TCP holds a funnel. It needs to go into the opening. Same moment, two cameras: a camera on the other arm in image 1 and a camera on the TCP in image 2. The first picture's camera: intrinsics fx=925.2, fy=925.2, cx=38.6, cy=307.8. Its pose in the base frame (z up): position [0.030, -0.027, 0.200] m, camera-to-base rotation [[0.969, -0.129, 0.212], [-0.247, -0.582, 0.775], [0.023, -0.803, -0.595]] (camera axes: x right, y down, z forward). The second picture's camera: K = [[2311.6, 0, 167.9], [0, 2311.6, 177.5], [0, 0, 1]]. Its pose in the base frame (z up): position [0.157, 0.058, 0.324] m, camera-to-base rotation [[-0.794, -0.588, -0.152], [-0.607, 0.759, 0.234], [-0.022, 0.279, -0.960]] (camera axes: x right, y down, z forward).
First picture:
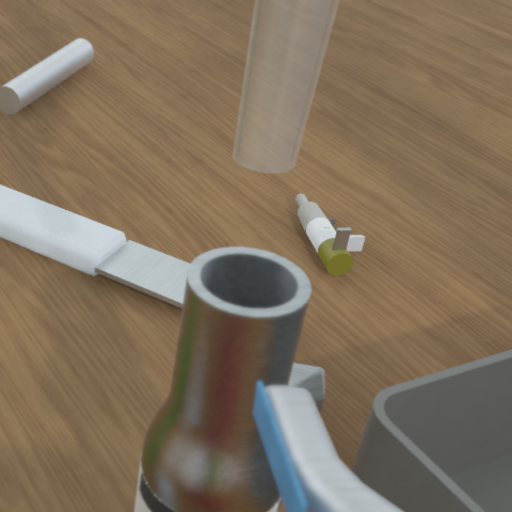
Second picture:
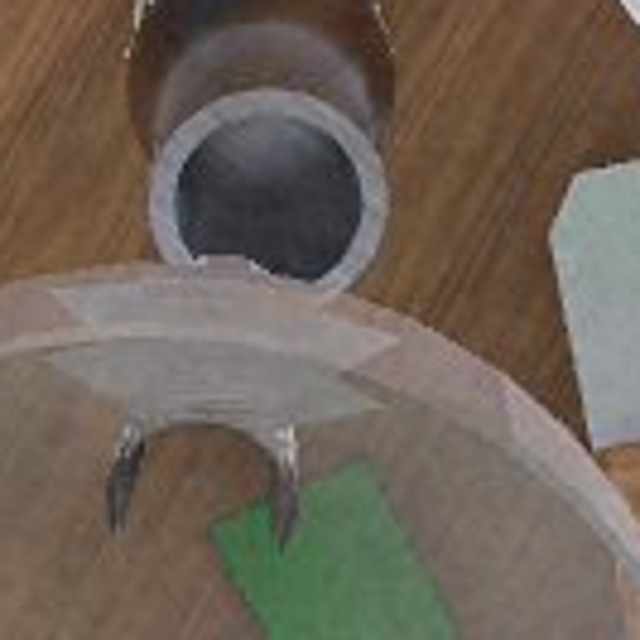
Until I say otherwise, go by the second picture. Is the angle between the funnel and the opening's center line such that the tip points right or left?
right

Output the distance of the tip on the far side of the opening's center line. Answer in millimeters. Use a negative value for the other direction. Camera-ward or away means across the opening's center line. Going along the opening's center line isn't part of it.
3.3

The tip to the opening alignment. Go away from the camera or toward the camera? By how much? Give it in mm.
toward, 3.3 mm

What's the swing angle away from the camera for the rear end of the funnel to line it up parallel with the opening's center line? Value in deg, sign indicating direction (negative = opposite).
0
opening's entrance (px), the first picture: [248, 280]
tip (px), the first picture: [263, 159]
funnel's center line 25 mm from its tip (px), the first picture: [290, 29]
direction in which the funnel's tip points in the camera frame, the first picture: [-0.05, 0.82, 0.57]
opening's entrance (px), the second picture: [268, 204]
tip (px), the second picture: [223, 313]
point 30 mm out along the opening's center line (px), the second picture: [274, 300]
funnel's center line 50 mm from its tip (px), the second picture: [197, 540]
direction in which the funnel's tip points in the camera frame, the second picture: [0.06, -0.28, 0.96]
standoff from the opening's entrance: 24.0 mm
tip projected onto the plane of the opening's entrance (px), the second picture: [222, 236]
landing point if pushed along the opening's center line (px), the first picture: [244, 263]
